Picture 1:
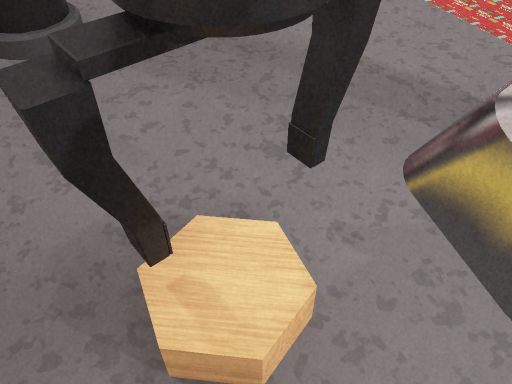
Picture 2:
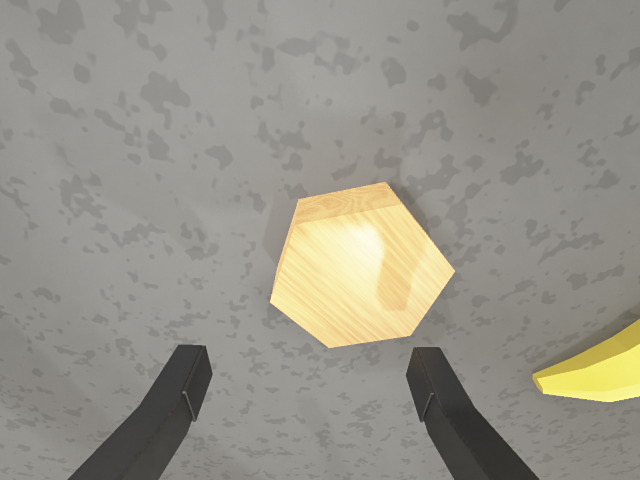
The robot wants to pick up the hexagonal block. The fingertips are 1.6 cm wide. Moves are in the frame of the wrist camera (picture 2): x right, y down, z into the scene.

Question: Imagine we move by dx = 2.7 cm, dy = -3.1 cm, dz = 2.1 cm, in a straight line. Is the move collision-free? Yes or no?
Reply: No
